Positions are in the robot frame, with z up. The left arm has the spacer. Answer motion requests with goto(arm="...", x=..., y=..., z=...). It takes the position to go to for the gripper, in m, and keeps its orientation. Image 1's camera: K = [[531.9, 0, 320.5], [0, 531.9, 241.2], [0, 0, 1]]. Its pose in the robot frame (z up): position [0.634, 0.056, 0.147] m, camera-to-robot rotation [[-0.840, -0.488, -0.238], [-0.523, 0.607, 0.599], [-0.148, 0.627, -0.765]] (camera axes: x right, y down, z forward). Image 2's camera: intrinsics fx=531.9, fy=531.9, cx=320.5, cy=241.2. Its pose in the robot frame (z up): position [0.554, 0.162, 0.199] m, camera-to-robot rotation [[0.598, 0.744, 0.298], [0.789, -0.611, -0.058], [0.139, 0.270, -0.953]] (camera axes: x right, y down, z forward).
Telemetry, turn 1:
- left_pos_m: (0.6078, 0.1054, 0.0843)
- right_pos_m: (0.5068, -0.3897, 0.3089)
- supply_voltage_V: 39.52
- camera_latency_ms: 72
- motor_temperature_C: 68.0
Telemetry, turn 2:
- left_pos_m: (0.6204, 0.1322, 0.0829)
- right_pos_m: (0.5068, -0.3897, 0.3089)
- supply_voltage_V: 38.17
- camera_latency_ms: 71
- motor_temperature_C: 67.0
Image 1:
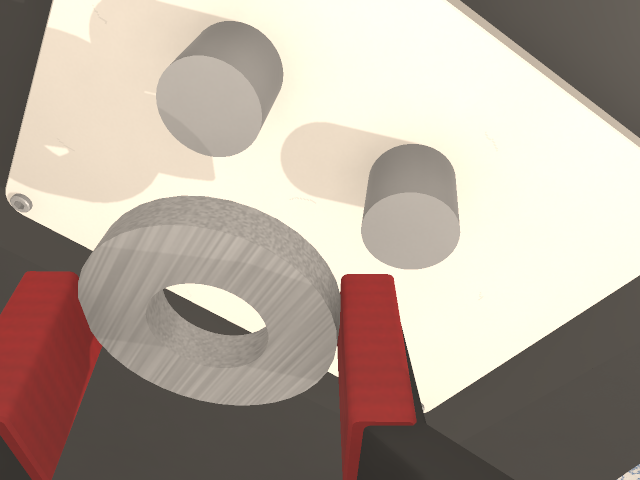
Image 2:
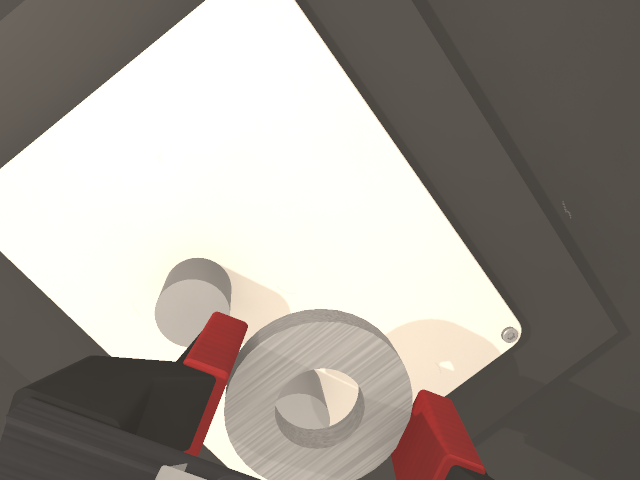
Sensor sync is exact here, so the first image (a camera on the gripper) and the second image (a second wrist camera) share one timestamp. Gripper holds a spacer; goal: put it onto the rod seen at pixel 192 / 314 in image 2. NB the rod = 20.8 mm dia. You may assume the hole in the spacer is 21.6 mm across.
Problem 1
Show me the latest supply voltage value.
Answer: 38.17 V
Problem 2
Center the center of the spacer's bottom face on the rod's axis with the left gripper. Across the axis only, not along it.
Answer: goto(arm="left", x=0.5911, y=0.1143, z=0.0829)
